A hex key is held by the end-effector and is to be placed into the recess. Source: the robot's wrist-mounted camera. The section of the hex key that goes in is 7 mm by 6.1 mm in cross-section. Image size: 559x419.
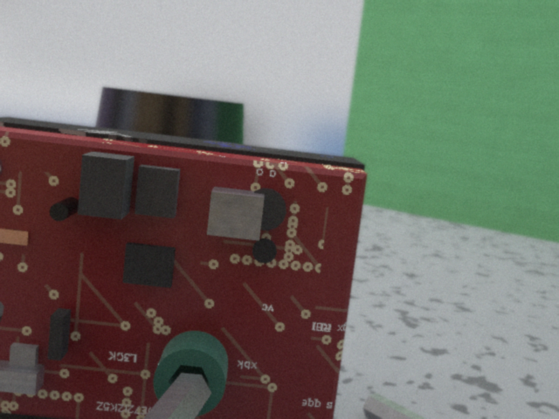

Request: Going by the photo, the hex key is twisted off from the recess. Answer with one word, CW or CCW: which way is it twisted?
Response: CCW

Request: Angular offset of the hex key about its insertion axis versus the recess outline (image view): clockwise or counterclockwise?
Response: counterclockwise

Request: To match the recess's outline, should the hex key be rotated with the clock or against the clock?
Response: with

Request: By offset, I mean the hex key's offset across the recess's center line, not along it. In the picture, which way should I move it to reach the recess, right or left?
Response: left

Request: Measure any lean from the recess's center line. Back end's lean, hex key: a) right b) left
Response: b
